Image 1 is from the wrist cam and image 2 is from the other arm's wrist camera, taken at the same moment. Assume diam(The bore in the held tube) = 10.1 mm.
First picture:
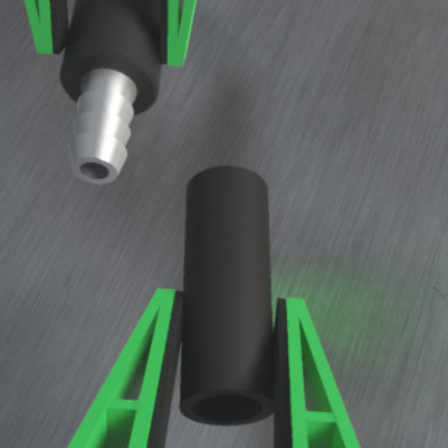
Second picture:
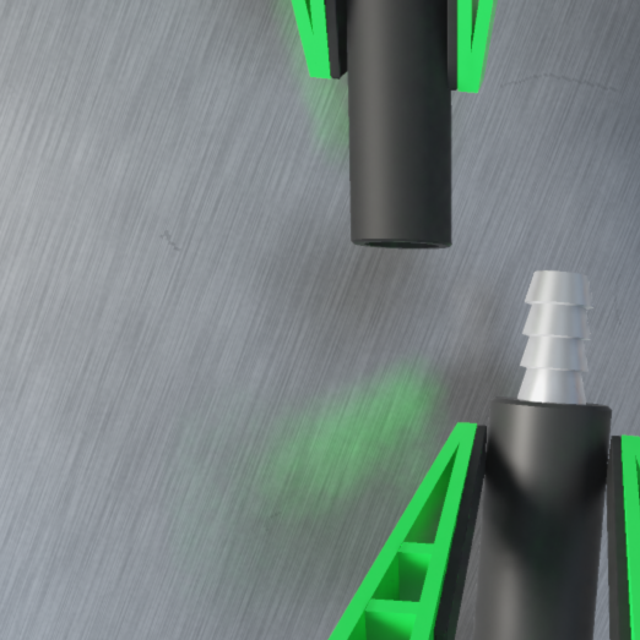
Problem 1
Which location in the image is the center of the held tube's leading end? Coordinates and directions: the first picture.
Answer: x=227, y=190

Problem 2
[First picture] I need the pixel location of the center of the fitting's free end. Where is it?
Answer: x=94, y=170

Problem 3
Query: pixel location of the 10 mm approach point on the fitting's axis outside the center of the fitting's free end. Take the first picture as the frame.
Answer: x=85, y=222

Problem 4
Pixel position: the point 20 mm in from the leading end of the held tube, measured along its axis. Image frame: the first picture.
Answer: x=227, y=295

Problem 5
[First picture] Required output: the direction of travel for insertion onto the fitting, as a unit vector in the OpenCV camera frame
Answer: [0.03, -0.89, 0.46]

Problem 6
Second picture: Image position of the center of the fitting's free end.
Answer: x=561, y=274

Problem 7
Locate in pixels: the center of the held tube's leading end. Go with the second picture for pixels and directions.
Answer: x=402, y=245

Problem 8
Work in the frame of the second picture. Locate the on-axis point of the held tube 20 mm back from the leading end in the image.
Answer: x=400, y=94

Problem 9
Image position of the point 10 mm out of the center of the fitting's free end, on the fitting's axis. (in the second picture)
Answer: x=567, y=202

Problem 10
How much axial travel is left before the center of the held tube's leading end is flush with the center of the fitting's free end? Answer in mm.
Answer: 2.1 mm

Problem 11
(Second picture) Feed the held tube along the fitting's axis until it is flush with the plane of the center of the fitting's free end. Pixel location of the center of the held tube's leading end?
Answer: x=401, y=260

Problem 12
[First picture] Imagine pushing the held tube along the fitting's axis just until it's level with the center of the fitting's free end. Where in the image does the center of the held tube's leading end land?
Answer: x=228, y=180

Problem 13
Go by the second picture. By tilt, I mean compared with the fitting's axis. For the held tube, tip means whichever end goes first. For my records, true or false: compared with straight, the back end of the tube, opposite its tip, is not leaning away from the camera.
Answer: True

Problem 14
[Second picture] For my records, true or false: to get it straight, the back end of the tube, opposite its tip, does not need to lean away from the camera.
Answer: False

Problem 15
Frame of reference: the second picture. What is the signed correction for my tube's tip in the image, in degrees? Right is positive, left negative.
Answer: -4°

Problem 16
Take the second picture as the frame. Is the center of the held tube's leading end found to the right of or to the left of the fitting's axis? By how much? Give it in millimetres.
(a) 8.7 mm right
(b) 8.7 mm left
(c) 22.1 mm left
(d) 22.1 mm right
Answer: c

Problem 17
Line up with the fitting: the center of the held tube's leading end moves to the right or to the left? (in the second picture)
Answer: right
